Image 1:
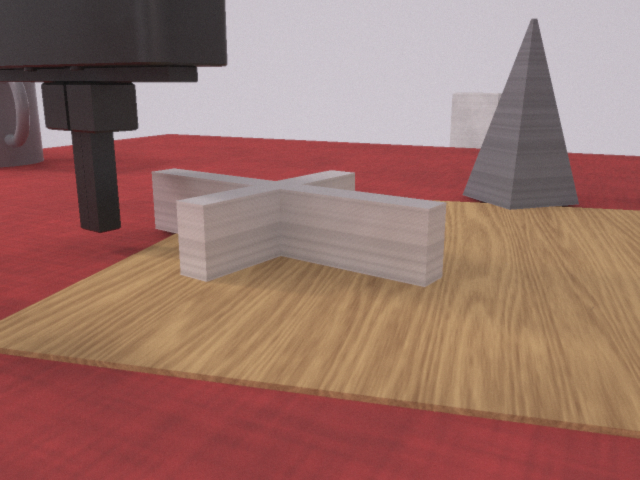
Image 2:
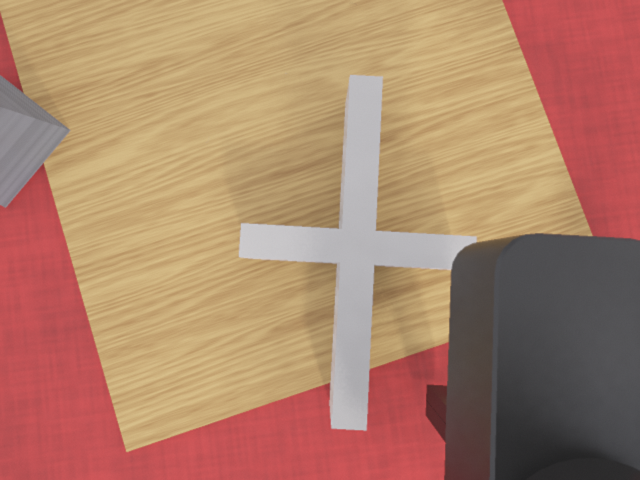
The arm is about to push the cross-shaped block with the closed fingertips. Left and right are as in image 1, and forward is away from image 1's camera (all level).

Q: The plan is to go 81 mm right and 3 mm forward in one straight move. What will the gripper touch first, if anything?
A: The cross-shaped block
